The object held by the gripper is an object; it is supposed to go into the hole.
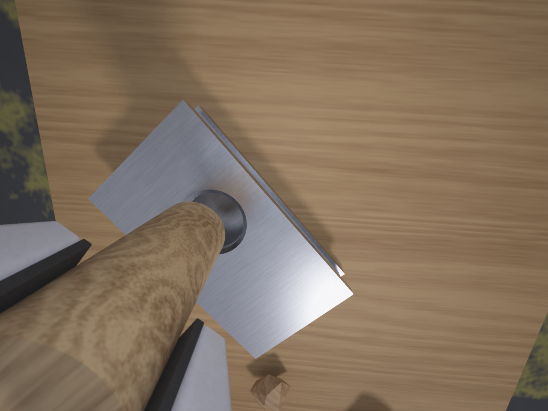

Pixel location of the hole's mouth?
(212, 223)
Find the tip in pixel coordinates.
(192, 233)
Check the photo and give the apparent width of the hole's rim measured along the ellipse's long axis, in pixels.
61
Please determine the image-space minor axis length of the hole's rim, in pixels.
56
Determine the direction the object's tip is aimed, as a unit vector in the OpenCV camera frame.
[0.00, -0.25, 0.97]
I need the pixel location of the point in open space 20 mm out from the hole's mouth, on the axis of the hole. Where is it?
(199, 238)
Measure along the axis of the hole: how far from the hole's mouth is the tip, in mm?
12.6 mm
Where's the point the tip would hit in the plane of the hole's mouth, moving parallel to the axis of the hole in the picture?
(200, 224)
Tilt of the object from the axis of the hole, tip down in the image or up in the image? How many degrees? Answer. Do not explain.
1° down
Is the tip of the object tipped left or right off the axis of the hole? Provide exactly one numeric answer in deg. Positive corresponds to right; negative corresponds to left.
-3
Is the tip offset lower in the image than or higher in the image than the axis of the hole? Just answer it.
lower
